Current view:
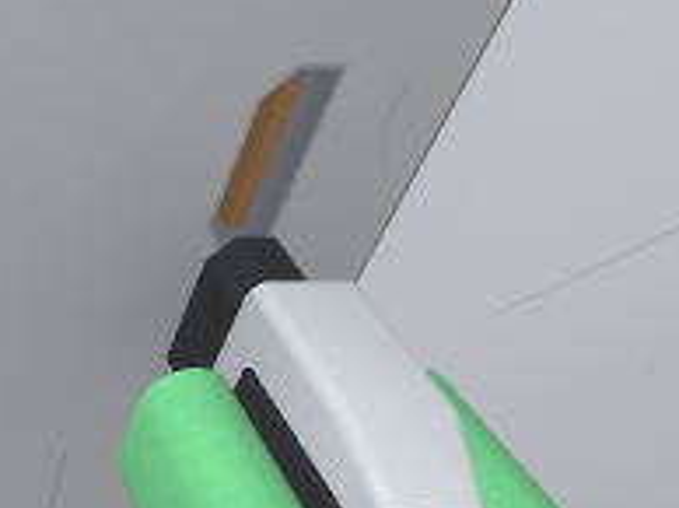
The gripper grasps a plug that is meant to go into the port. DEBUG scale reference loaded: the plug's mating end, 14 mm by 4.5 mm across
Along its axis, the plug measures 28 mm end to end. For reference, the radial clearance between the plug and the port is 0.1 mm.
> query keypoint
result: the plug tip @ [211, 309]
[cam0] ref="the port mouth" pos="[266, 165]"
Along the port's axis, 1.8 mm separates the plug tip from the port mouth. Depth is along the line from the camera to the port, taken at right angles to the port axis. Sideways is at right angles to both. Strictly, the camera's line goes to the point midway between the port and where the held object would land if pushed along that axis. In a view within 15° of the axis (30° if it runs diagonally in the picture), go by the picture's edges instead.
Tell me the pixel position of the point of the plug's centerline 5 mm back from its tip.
[233, 347]
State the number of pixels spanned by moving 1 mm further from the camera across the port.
10.7
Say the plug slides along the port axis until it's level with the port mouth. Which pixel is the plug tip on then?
[203, 296]
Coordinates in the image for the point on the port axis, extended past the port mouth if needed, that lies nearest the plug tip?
[276, 177]
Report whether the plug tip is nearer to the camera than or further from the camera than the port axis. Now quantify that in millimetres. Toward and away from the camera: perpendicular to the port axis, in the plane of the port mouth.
Further, 8.0 mm
